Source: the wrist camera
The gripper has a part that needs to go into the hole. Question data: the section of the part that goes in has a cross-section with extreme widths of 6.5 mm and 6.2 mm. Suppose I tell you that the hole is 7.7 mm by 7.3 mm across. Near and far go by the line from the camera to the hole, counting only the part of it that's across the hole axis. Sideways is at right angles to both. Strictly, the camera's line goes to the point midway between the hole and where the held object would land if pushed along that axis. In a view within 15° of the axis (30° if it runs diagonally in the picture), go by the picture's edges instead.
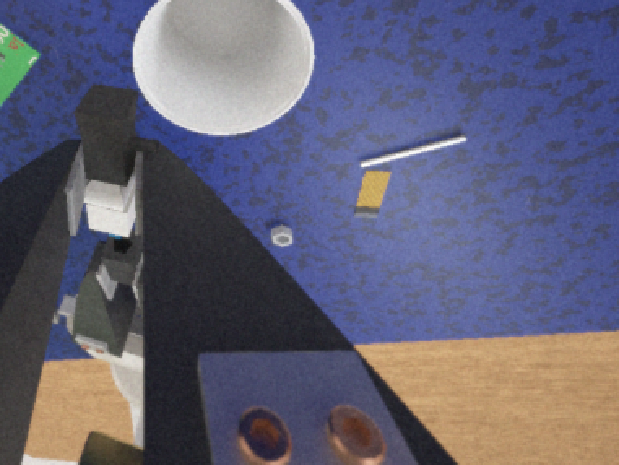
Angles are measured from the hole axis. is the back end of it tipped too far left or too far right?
right
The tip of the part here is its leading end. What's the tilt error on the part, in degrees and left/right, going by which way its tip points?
8° left
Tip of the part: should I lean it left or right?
Right.
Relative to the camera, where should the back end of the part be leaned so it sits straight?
Toward the camera
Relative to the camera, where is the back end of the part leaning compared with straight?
Away from the camera
